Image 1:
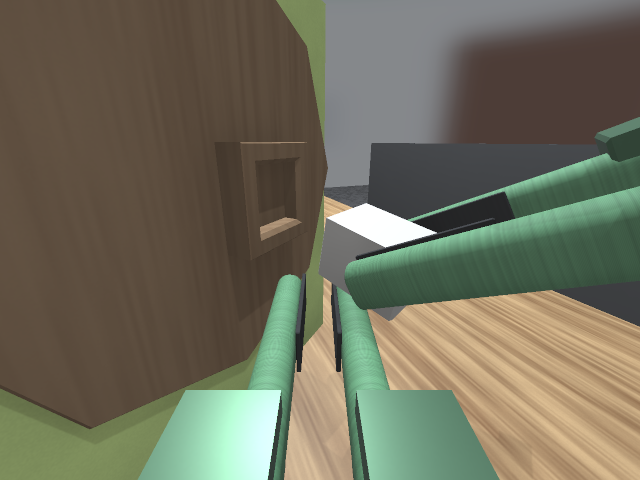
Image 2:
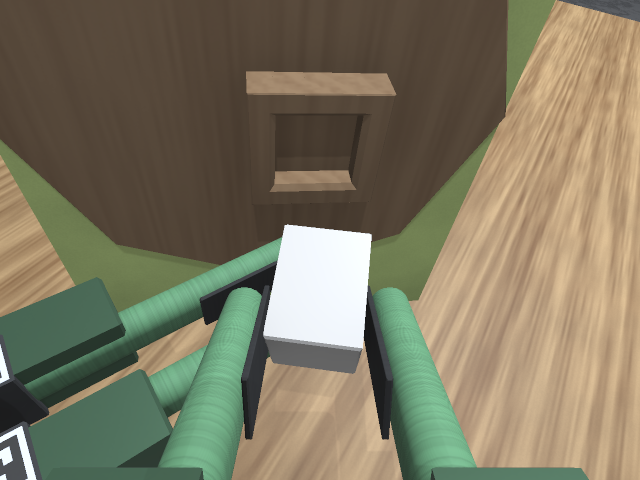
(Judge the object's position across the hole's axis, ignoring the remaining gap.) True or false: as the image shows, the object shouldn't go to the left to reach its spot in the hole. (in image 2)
True
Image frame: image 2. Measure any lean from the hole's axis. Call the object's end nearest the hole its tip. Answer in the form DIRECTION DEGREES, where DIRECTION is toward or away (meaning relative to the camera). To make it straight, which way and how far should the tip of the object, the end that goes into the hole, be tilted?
away 9
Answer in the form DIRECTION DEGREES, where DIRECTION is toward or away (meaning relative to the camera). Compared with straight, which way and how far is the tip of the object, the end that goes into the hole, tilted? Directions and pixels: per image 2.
toward 9
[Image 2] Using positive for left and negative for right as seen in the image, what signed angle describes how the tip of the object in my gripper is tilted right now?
-16°
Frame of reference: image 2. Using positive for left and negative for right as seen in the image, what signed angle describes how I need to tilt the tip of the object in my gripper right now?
16°
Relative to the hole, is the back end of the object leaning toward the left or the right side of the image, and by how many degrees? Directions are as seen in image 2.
Toward the left side, 16 degrees
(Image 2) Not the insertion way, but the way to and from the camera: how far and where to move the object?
14.8 mm closer to the camera
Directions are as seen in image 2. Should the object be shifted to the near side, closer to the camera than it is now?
Yes
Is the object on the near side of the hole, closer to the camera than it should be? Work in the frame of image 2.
No
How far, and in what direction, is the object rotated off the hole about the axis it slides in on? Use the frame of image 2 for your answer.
5 degrees counterclockwise
